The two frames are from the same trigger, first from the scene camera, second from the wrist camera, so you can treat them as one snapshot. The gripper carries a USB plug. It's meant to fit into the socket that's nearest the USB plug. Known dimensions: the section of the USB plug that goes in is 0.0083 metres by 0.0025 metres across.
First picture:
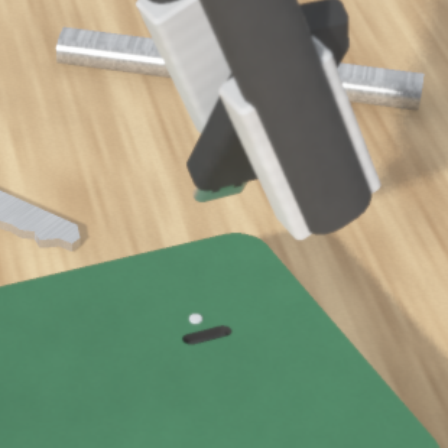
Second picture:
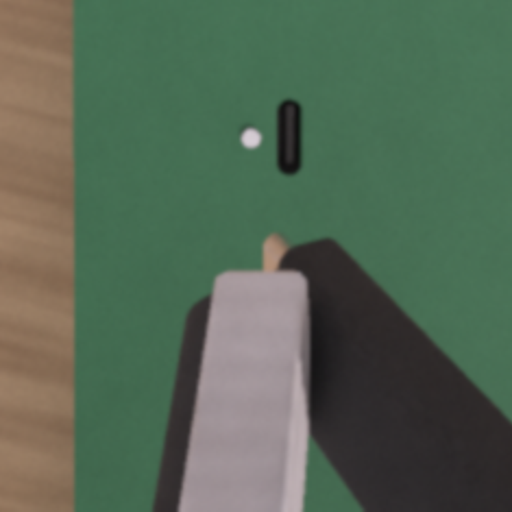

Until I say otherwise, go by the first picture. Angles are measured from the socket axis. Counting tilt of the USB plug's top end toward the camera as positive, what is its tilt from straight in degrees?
26°

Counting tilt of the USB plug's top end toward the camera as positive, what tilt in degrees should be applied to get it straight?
-26°

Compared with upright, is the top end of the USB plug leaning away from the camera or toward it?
toward

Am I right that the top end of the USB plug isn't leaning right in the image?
No

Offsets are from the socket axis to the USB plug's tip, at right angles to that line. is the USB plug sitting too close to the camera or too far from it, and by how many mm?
too close to the camera, 2 mm

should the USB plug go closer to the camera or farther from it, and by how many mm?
farther from the camera, 2 mm
